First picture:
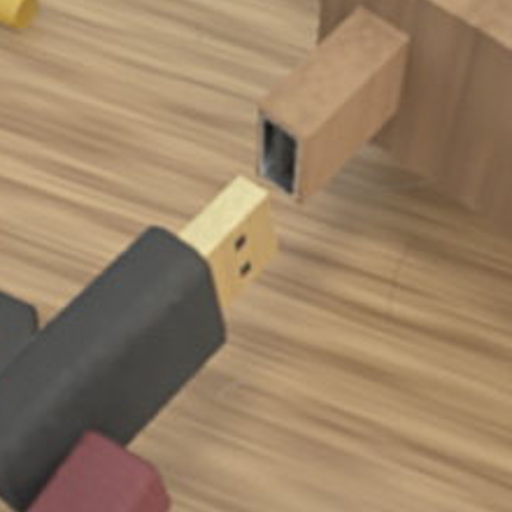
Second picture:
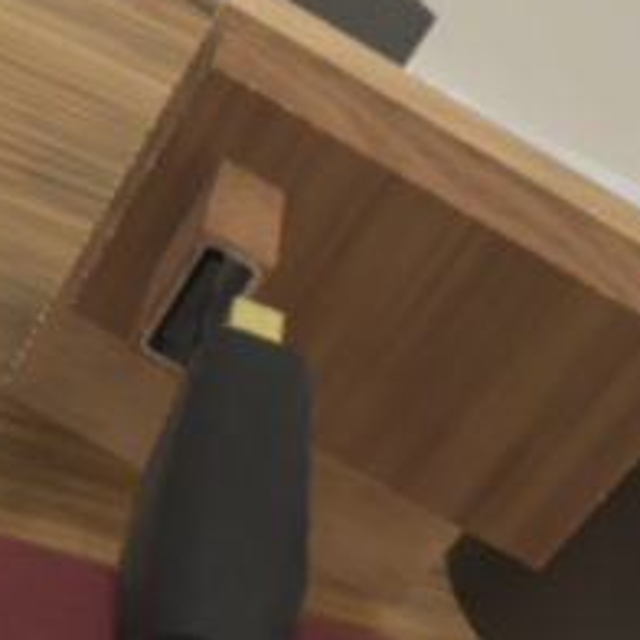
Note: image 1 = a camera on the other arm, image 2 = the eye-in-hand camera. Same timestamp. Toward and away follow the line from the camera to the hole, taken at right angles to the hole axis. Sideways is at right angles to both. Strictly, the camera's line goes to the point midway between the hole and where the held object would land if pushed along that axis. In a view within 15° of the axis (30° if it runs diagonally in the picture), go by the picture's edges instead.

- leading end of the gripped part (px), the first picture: [260, 214]
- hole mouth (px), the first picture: [279, 157]
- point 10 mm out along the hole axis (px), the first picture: [225, 210]
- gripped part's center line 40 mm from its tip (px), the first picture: [10, 464]
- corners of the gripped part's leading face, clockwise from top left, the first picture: [239, 173], [269, 191], [279, 253], [251, 235]
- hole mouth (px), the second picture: [199, 309]
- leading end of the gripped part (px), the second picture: [235, 360]
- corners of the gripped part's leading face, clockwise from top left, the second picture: [235, 294], [284, 313], [234, 423], [188, 406]
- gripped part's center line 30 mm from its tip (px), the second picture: [198, 585]
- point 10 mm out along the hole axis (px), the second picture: [186, 359]
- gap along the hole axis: 8 mm
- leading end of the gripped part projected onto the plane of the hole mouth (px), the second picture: [242, 319]
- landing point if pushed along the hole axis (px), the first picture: [304, 169]
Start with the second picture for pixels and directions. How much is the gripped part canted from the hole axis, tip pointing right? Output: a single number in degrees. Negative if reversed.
0
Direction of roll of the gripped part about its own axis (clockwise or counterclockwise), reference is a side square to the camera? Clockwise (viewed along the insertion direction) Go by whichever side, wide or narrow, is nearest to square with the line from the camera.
clockwise
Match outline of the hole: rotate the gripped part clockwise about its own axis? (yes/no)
yes
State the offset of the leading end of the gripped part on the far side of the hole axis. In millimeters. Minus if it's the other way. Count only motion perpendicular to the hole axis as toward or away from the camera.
0
